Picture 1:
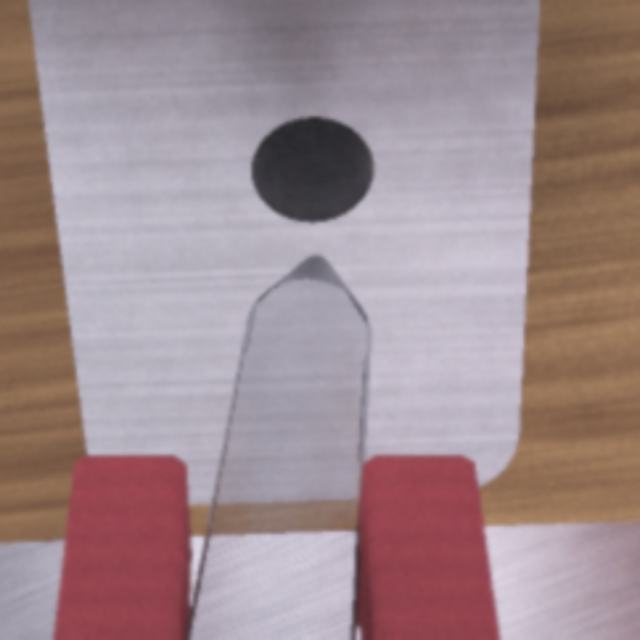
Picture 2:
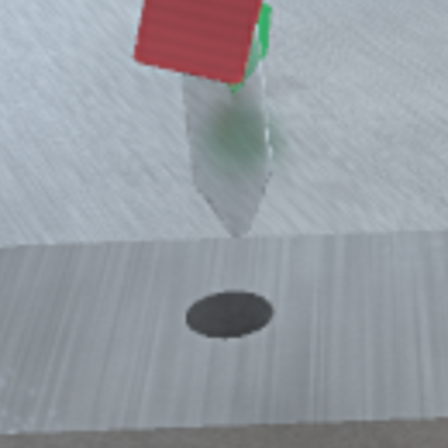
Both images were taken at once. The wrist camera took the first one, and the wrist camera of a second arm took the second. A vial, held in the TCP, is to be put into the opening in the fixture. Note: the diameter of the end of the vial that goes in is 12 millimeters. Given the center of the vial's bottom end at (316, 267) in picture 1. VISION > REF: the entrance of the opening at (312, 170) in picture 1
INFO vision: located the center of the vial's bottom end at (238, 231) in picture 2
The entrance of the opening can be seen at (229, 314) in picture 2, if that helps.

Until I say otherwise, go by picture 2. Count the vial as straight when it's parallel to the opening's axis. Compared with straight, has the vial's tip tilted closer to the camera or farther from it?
Farther from the camera.

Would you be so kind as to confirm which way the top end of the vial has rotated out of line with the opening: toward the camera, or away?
Toward

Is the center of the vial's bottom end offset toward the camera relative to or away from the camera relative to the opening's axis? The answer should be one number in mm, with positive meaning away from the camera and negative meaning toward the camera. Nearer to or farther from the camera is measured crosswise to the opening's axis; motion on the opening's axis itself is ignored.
-0.5

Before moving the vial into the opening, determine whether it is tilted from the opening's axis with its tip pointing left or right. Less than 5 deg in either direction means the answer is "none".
none

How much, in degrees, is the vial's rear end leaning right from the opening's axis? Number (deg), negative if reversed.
-2

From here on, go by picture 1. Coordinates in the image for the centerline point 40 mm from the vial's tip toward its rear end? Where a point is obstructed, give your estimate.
(278, 577)

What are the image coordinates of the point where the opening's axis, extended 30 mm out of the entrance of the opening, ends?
(325, 343)

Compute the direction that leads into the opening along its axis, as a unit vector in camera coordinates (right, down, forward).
[0.00, -0.41, 0.91]

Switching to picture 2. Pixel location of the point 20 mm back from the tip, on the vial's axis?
(226, 120)

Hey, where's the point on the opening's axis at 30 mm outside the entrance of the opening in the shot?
(216, 142)

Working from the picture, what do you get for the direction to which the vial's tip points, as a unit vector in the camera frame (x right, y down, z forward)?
[0.05, 0.86, 0.50]

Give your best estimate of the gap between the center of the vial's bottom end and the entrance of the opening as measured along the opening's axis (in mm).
14.8 mm

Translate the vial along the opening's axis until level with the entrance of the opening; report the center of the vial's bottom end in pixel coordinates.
(245, 314)

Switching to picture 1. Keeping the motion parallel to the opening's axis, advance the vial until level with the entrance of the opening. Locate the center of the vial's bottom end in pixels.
(310, 189)
